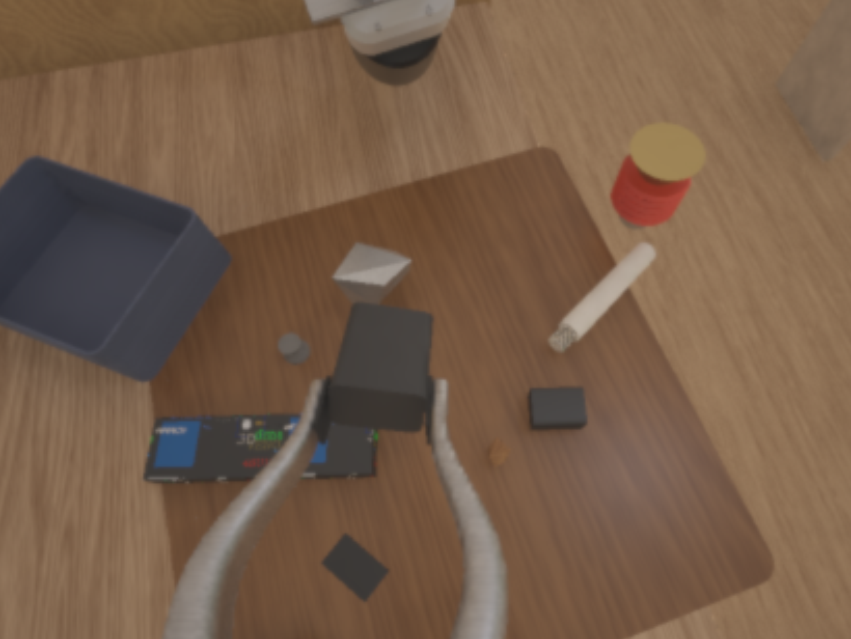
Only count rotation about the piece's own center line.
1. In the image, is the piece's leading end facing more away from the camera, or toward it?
Away
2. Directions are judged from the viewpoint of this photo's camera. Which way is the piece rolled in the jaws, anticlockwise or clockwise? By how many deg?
10.8 degrees clockwise
